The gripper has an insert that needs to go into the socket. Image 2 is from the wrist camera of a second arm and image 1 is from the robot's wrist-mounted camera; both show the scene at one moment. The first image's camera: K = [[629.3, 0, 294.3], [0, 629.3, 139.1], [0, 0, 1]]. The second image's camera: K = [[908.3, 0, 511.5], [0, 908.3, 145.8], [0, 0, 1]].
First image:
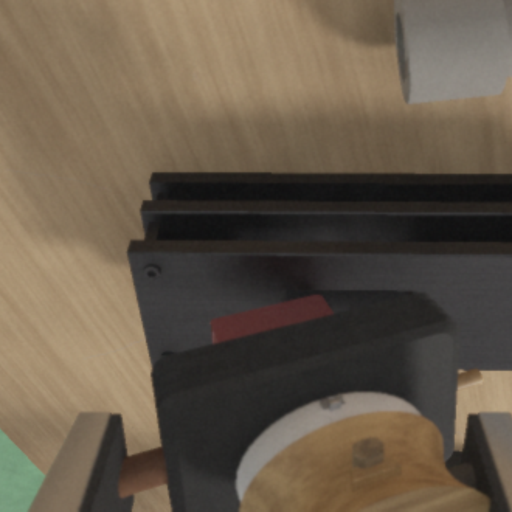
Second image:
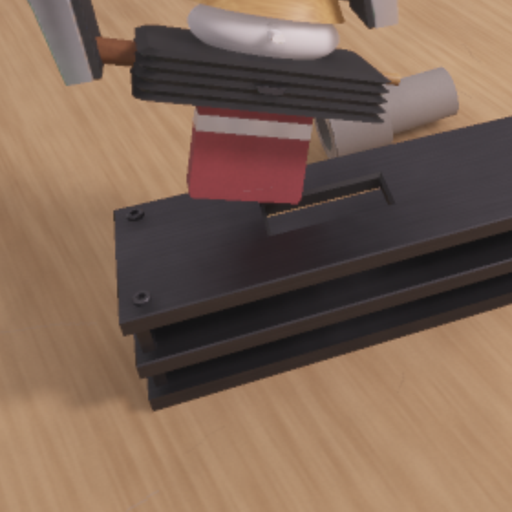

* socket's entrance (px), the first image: (348, 310)
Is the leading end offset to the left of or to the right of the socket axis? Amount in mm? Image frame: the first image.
19.9 mm left
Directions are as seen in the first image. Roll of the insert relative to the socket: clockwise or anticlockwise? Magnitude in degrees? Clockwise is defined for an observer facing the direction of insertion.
0 degrees
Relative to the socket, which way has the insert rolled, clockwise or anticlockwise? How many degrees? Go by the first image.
0 degrees
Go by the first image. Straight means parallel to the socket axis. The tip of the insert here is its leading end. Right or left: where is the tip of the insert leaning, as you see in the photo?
left
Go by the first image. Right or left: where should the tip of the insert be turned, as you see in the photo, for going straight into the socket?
right
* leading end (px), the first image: (267, 322)
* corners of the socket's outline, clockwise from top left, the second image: (263, 202), (378, 174), (391, 202), (271, 233)
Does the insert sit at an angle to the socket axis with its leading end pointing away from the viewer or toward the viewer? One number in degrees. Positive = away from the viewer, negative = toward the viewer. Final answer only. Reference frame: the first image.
16
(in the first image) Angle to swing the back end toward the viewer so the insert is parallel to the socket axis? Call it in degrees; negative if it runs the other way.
-16
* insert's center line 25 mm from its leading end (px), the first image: (302, 391)
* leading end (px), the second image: (243, 194)
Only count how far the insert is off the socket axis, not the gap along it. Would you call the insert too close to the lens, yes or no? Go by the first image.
Yes
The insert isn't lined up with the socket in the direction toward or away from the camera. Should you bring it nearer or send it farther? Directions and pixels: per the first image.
Farther
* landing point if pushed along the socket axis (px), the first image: (268, 301)
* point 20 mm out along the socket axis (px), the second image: (315, 140)
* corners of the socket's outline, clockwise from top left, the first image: (285, 292), (413, 293), (407, 328), (286, 327)
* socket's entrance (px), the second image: (327, 202)
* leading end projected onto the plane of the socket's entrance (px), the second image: (248, 214)
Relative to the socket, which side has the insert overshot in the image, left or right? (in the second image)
Left
